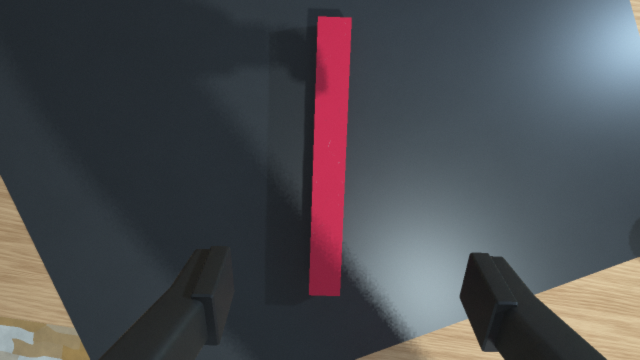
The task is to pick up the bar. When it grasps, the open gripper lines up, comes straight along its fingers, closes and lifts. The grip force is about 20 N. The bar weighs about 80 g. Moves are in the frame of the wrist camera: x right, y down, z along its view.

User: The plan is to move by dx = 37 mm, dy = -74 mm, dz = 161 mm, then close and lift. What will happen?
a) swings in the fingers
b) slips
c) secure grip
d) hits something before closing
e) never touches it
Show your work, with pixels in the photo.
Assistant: Open fingertips: [335, 113] and [435, 115]
Their height above the table: 6 mm
Way in: a finger hits the bar at [328, 134].
Answer: d
